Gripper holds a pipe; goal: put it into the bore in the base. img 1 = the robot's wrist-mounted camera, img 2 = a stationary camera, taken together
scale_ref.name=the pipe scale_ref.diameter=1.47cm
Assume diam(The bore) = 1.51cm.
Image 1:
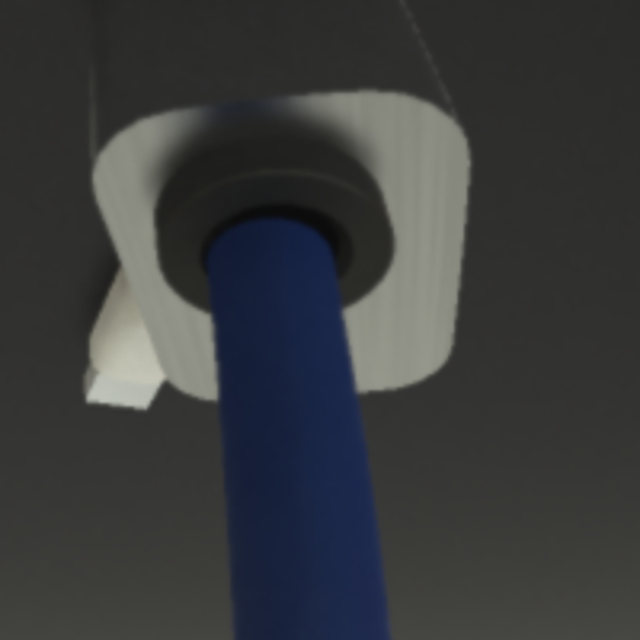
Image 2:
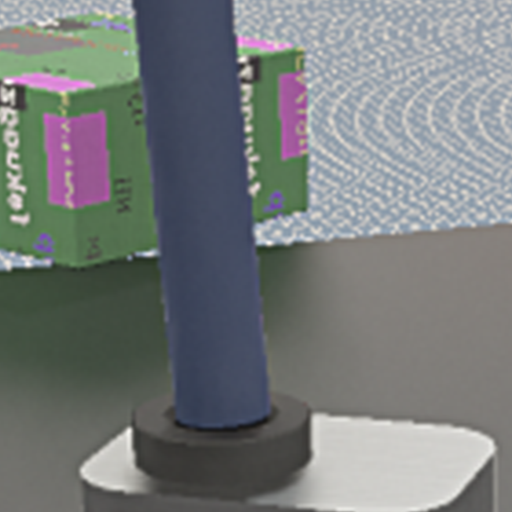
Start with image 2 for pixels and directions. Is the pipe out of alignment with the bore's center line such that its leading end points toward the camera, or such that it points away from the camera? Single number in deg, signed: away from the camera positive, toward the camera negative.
0
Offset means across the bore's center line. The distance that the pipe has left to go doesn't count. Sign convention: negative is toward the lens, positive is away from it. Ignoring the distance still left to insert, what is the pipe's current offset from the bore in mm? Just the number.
-1.2
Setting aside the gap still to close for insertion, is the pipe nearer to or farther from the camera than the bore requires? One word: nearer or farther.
nearer
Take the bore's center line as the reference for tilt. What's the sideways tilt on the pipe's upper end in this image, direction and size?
Left, 3°
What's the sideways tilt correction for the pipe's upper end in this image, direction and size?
Right, 3°
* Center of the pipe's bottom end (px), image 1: [269, 263]
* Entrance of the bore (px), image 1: [277, 255]
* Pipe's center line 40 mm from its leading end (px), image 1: [303, 537]
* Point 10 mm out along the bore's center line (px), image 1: [287, 314]
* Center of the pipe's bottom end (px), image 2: [223, 412]
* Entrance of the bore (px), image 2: [221, 413]
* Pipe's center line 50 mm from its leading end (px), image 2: [191, 86]
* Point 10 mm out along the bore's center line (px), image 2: [219, 351]
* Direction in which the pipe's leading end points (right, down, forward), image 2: [0.04, 0.92, 0.40]
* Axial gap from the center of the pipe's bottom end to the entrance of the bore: 0.5 mm
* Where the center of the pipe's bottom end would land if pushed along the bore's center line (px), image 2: [223, 415]
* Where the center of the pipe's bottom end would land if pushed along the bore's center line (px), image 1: [269, 260]
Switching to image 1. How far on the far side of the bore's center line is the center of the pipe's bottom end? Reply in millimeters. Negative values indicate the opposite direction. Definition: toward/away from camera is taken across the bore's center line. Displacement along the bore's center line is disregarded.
0.6
